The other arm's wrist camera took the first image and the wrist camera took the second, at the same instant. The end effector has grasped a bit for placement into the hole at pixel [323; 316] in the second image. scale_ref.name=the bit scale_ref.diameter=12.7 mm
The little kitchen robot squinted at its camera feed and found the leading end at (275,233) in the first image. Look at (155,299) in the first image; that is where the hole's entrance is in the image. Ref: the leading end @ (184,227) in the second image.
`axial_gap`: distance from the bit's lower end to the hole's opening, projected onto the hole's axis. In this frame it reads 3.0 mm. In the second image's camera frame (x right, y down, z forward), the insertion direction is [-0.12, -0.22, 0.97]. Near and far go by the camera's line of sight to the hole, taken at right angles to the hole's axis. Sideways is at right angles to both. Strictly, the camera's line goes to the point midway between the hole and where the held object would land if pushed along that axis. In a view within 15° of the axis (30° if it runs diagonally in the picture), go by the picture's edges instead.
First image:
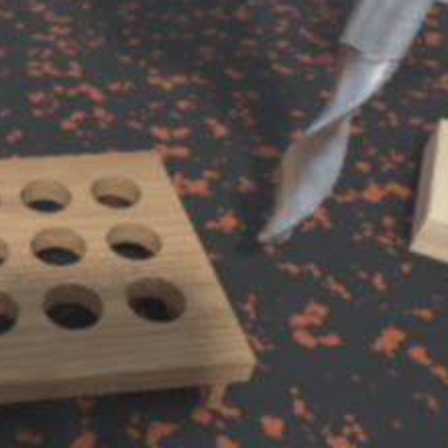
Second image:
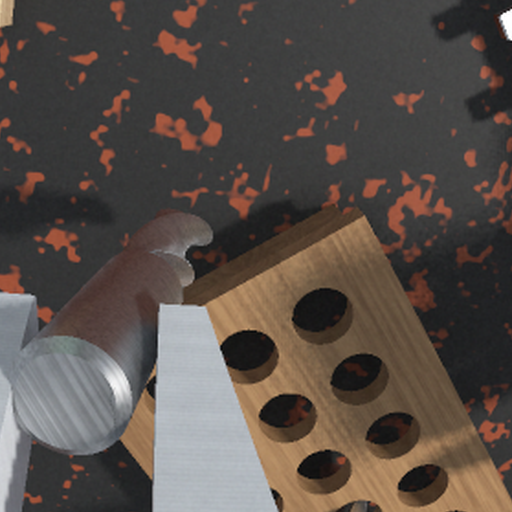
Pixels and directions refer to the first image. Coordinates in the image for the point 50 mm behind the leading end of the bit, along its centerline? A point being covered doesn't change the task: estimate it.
(371,46)

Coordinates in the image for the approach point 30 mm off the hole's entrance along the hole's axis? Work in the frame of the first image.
(178,199)

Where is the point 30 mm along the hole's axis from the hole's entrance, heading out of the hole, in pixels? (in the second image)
(352,380)

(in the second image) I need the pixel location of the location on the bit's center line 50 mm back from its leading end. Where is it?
(139,292)

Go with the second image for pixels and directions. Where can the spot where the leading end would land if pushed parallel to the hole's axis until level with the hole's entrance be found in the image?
(183,222)

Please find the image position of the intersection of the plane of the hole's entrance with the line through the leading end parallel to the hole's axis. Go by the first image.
(272,242)

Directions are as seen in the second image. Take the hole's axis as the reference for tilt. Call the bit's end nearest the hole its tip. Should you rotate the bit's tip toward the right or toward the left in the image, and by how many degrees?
Toward the left, 6.0°

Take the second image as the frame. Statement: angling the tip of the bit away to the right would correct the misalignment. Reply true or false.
false

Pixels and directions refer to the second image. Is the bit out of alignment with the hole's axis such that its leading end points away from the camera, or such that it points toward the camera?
away

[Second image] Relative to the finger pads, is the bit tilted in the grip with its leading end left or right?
right

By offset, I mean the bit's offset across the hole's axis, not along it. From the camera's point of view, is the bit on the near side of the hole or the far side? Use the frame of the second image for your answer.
The near side.

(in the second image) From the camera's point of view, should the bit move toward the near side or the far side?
Toward the far side.
